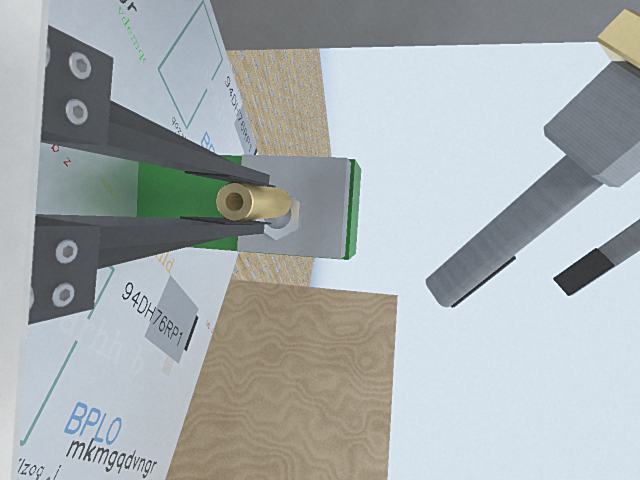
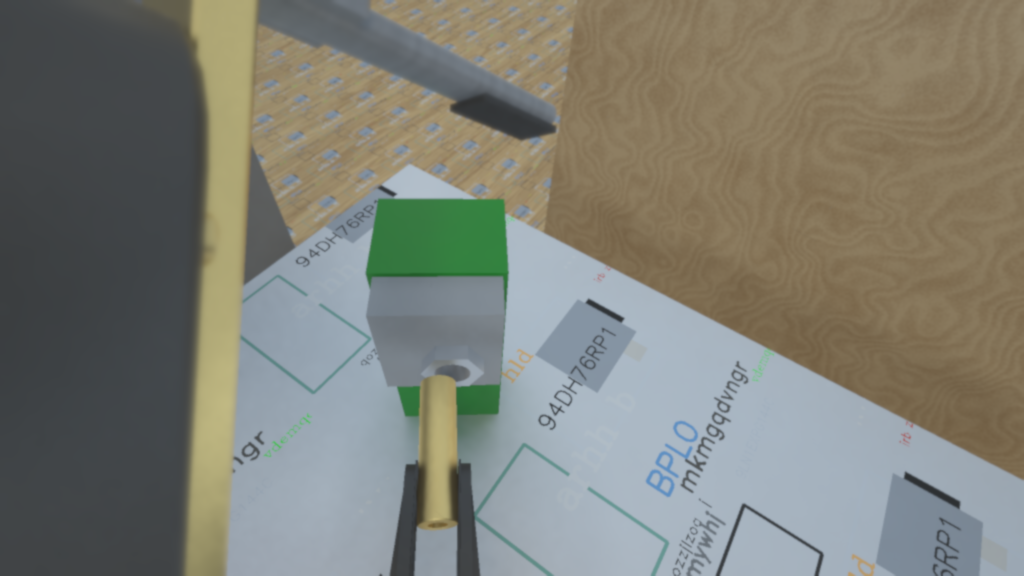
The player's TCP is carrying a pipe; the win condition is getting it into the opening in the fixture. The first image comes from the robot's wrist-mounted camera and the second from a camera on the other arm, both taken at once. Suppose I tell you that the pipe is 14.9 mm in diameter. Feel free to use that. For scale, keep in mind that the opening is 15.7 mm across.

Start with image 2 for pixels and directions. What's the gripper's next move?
Tilt the pipe's tail end 2° left, pivoting on its leading end. Move the pipe 6.0 mm right and 0.8 mm away from the camera. Then push it straight in.
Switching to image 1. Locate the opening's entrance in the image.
(277, 214)
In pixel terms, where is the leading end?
(276, 202)
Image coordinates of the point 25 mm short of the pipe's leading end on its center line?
(261, 202)
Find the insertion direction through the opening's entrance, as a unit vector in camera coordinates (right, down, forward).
[0.20, -0.04, 0.98]
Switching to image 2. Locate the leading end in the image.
(438, 383)
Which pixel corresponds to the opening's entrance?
(452, 373)
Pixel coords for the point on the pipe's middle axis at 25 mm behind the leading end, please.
(438, 440)
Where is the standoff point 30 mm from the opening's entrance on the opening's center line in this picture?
(450, 440)
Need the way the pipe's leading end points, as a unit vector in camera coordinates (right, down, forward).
[-0.09, -0.78, 0.62]
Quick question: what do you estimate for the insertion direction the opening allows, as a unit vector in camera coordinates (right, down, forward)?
[-0.05, -0.78, 0.62]
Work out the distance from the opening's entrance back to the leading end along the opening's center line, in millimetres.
5.4
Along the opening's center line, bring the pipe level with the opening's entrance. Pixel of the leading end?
(438, 372)
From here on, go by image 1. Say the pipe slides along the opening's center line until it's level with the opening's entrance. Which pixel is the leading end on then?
(279, 203)
